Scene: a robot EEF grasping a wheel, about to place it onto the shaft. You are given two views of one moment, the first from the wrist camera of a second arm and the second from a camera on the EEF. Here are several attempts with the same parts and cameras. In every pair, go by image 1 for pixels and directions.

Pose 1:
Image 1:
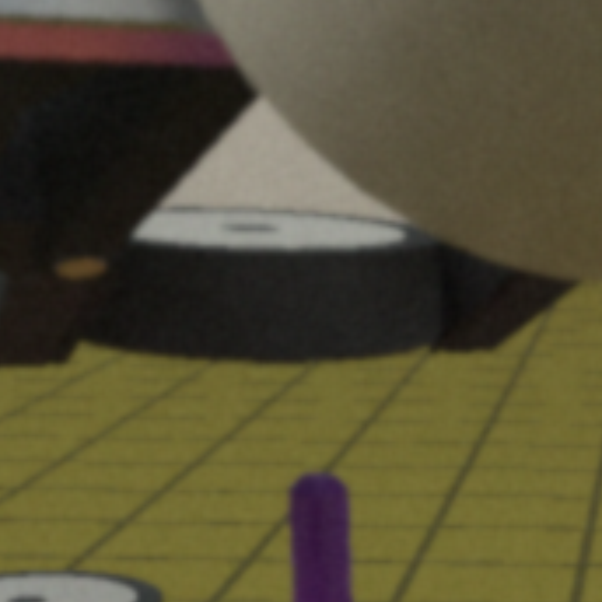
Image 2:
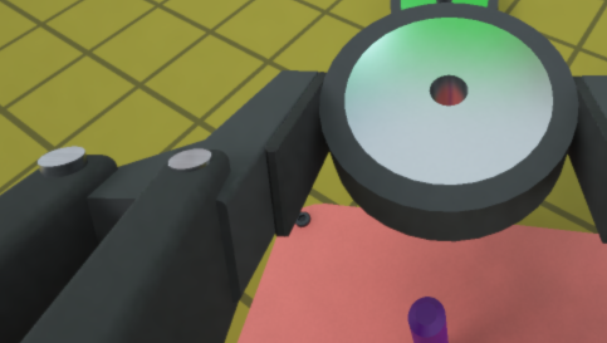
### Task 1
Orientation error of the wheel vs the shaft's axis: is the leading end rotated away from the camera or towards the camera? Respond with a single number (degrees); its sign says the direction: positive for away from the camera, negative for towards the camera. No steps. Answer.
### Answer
2
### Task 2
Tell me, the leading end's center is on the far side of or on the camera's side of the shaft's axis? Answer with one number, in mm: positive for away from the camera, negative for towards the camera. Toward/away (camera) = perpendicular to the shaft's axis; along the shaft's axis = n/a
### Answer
29.3
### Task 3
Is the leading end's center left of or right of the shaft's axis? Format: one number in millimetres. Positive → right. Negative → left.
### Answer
-6.7
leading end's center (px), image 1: (251, 331)
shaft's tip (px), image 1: (317, 475)
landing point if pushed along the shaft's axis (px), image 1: (256, 430)

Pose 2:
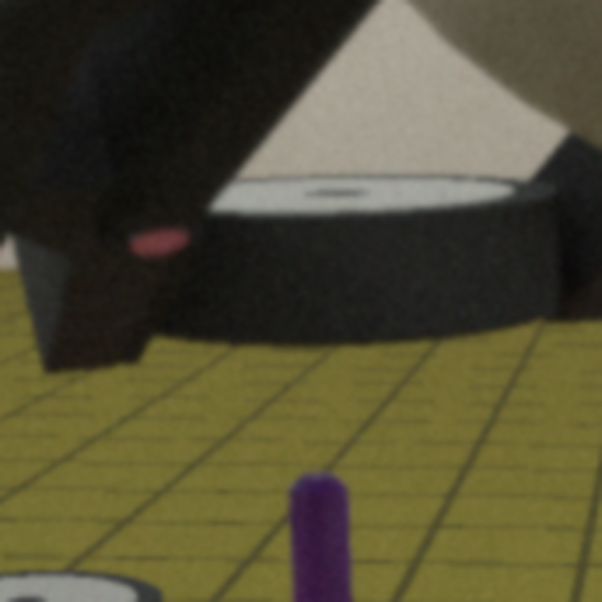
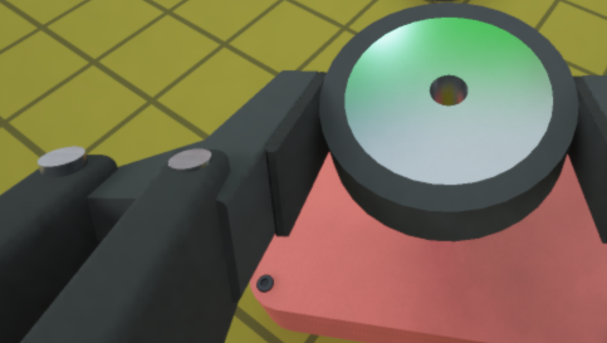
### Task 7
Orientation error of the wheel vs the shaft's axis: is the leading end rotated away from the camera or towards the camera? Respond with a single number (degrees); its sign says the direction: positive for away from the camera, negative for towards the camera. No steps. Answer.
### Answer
1
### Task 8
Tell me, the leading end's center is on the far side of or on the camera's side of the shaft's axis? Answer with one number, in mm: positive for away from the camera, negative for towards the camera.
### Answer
-4.9
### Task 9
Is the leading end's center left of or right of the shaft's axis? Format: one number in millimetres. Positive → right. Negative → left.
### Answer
3.4
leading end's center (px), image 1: (344, 313)
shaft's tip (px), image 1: (317, 475)
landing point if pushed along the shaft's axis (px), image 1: (350, 484)

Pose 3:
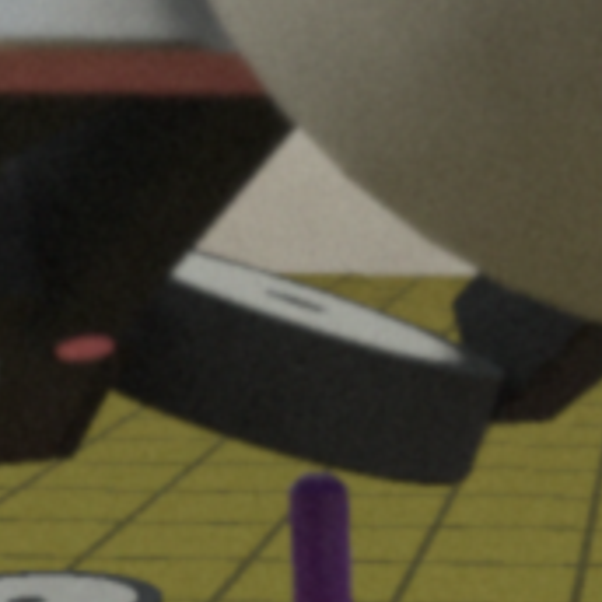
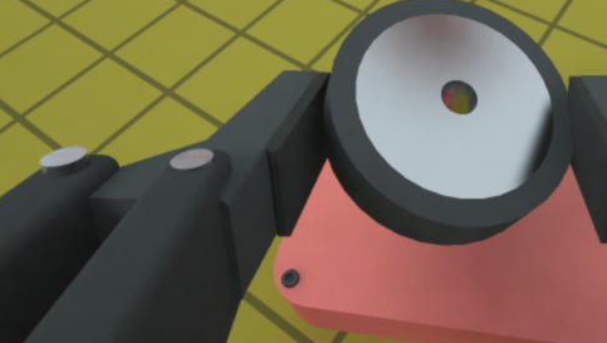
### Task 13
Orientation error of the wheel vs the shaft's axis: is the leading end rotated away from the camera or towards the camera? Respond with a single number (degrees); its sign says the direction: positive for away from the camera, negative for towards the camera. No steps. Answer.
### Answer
0
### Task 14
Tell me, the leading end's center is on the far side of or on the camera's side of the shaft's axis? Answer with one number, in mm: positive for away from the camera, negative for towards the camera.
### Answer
-5.6
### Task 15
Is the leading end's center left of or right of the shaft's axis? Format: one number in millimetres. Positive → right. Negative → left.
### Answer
-5.5
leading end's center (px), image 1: (262, 413)
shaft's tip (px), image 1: (317, 475)
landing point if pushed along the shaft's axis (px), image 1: (266, 487)

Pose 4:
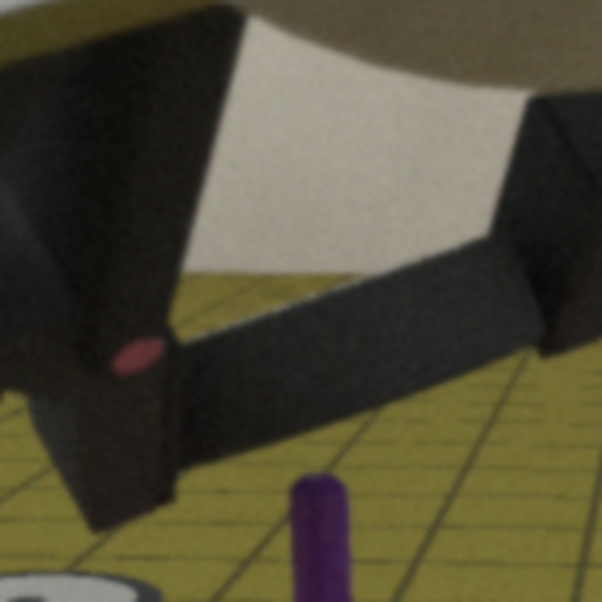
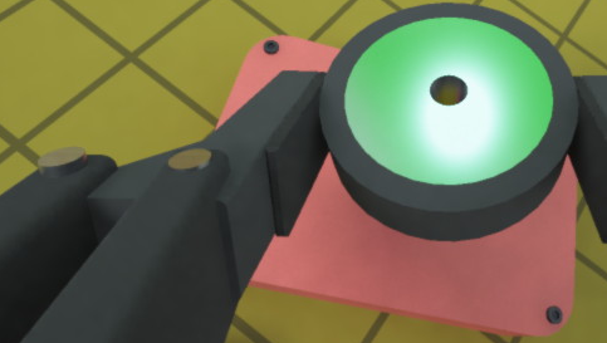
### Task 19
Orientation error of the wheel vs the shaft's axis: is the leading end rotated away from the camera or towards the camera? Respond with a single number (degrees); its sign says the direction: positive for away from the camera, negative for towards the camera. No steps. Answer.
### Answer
-6
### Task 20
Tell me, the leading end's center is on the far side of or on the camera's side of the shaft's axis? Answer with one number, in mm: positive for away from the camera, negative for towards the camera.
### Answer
1.9
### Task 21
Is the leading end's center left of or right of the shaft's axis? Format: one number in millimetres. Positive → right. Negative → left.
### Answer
3.9
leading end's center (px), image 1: (352, 404)
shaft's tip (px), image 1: (317, 475)
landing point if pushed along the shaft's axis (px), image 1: (354, 471)

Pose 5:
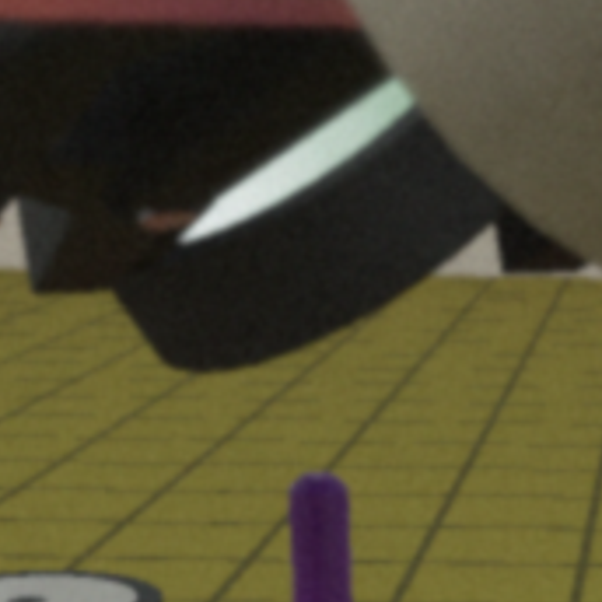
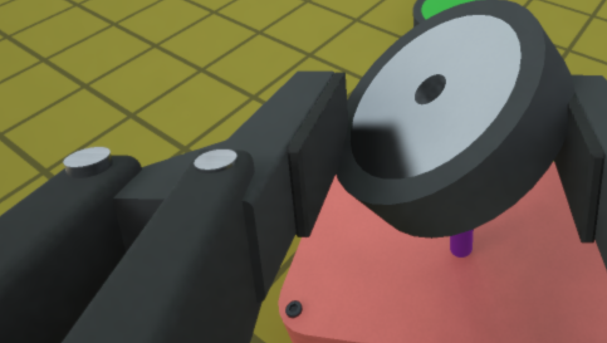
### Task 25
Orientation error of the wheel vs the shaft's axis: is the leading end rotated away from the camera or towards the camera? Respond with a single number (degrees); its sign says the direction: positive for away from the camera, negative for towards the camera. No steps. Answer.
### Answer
15
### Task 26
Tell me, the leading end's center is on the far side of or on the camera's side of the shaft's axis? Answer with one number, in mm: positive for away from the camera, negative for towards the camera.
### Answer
-11.4
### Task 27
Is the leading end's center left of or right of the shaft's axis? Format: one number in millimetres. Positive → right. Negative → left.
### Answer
4.3
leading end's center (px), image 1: (351, 240)
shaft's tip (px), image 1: (317, 475)
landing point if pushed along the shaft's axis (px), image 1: (360, 496)

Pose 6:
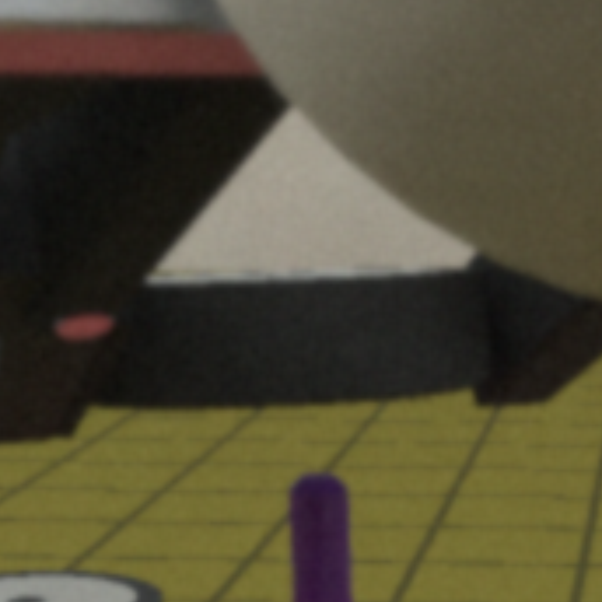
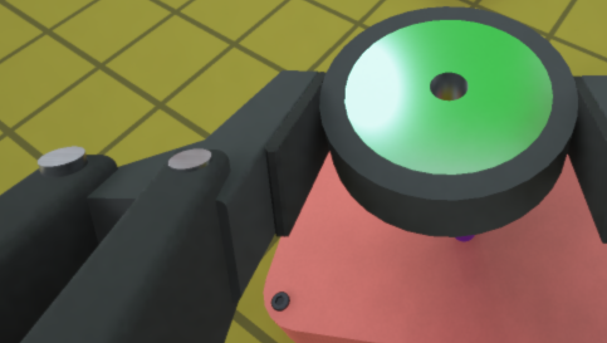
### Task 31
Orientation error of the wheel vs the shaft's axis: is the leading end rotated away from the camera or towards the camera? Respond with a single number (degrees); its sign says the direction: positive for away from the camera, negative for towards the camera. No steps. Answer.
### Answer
-4
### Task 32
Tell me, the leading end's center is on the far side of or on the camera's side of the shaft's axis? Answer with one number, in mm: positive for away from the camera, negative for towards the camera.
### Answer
-0.5
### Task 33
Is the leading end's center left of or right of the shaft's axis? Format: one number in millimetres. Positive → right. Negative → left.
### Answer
-3.7
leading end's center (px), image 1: (278, 391)
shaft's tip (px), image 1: (317, 475)
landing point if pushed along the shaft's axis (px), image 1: (282, 477)
